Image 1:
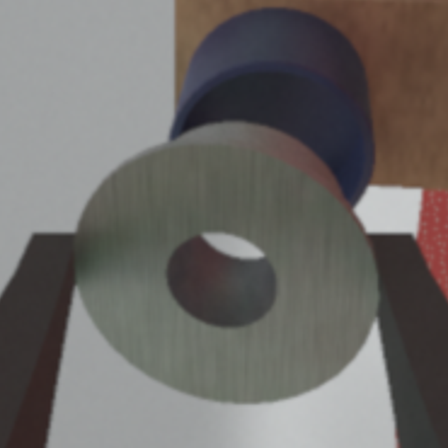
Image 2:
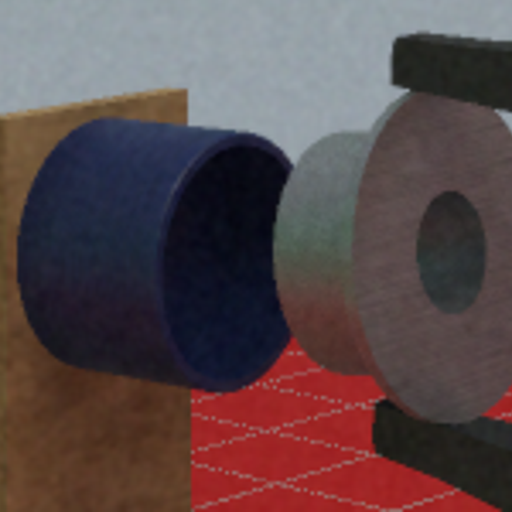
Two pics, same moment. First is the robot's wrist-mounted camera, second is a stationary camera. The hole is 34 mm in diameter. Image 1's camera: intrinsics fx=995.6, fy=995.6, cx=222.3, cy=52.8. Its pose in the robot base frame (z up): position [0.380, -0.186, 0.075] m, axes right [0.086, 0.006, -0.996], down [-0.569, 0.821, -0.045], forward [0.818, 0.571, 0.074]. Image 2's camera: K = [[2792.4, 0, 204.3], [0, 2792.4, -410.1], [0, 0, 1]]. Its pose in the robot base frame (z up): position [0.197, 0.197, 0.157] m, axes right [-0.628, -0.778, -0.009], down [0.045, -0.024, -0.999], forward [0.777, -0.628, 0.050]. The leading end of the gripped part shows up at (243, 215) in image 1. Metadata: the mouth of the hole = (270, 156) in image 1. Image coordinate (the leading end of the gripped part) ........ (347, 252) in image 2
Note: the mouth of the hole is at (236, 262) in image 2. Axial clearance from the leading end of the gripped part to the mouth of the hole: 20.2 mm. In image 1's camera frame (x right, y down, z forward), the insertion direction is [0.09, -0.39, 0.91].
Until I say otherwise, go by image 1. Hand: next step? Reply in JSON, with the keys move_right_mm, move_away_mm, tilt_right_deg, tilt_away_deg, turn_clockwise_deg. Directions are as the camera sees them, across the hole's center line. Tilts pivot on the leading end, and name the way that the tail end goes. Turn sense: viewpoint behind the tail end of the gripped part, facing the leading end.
{"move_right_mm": 3.7, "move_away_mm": 0.0, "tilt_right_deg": 6, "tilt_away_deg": -1, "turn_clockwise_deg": 0}
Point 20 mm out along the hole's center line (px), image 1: (265, 216)
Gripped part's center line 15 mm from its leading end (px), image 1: (225, 269)
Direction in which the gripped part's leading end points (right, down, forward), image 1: [0.19, -0.39, 0.90]
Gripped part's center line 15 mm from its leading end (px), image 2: (433, 252)
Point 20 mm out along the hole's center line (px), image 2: (345, 278)
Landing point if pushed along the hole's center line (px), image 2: (237, 236)
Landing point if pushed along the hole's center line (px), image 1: (250, 154)
